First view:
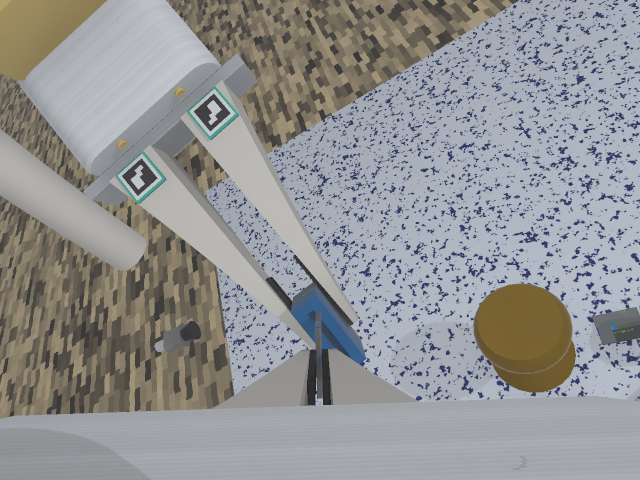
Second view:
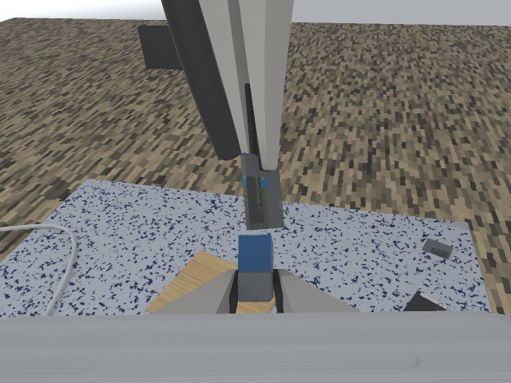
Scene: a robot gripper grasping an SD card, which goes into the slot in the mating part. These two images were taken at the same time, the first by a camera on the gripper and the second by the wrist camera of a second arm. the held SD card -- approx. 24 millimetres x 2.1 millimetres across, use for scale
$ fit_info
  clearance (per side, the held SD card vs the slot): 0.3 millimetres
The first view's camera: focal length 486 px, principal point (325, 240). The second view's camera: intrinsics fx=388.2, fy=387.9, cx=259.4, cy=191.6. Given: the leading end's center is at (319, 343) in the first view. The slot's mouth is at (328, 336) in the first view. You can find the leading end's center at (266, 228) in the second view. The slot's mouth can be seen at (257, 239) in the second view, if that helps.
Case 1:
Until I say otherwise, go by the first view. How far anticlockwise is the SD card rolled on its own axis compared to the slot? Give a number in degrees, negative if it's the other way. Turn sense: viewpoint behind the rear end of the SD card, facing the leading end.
-35.7
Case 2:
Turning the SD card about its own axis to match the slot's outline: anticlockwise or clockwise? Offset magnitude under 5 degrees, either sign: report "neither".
Anticlockwise
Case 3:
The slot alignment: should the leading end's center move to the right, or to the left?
Right
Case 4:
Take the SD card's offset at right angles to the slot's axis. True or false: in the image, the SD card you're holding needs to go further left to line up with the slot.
False
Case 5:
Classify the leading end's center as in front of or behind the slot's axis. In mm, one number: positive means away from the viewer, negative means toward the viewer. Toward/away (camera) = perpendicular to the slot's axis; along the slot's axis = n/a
1
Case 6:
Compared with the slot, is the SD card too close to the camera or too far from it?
Too far
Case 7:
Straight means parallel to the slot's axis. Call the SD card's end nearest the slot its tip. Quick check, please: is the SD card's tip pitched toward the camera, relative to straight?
No
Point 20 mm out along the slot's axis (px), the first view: (330, 355)
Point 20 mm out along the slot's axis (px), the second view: (257, 194)
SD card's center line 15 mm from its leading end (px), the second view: (263, 194)
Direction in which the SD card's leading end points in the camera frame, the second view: [0.08, 0.99, -0.10]
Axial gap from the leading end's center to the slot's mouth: 4 mm
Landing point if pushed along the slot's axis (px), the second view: (266, 239)
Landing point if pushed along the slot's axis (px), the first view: (319, 339)
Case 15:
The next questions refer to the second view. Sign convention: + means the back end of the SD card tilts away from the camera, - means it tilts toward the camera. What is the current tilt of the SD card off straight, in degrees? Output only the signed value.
-7.3
